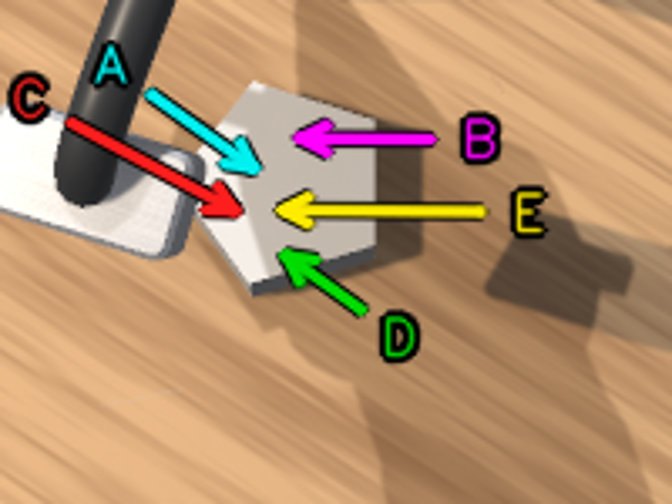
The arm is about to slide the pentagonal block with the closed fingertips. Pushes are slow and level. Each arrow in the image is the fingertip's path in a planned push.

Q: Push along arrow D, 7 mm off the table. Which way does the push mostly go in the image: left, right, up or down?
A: left

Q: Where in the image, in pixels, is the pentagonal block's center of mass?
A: (286, 190)

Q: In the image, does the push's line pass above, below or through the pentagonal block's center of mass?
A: Below it

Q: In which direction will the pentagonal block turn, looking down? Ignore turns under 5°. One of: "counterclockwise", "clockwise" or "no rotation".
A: clockwise
